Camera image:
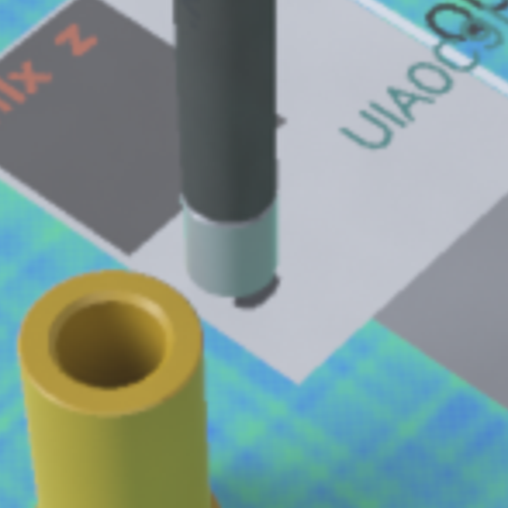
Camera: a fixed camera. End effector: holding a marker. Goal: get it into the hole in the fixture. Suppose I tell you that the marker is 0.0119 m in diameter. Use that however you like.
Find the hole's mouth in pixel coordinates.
(110, 339)
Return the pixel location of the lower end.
(231, 266)
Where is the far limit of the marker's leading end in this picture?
(229, 237)
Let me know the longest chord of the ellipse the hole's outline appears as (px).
111
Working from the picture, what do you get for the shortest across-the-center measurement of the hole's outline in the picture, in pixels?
87
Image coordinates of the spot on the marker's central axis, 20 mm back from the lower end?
(228, 158)
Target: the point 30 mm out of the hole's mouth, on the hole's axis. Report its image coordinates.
(97, 184)
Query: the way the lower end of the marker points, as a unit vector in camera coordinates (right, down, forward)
[-0.01, 0.50, 0.87]
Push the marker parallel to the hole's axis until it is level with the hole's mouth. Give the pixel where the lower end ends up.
(233, 334)
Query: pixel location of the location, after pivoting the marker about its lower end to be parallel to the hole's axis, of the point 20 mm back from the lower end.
(228, 158)
